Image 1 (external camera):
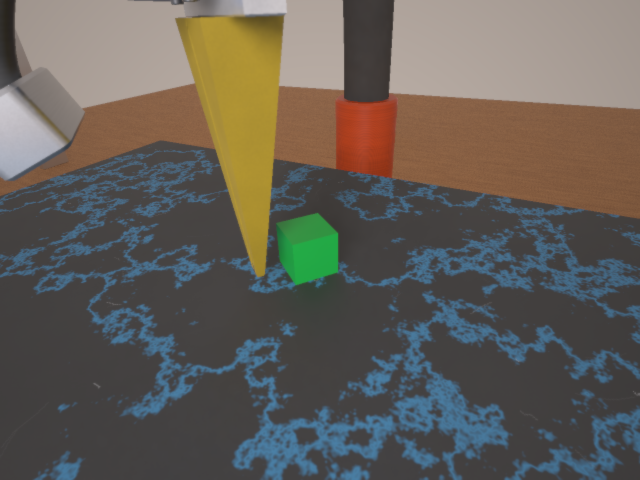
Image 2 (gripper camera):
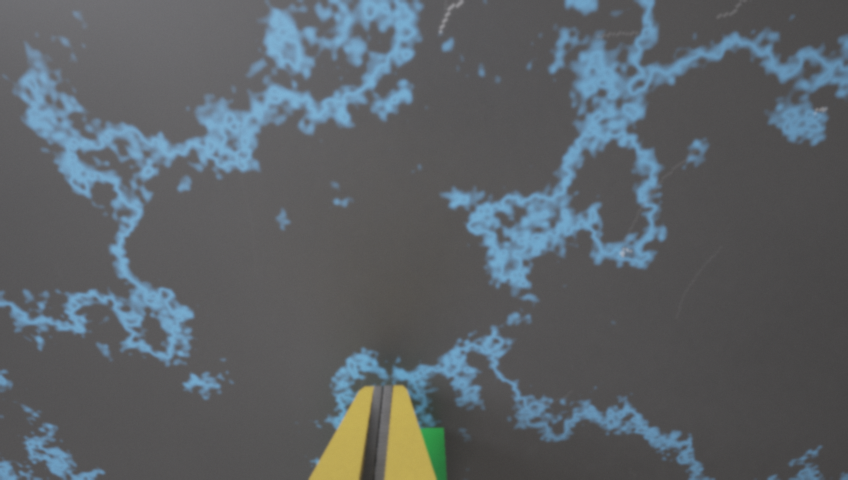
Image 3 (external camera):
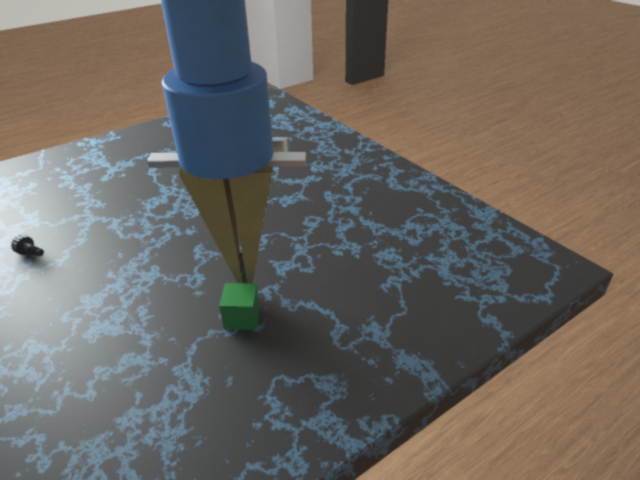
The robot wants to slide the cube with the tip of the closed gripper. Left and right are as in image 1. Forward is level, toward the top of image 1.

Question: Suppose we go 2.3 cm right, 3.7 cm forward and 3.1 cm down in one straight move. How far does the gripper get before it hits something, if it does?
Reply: About 1.0 cm
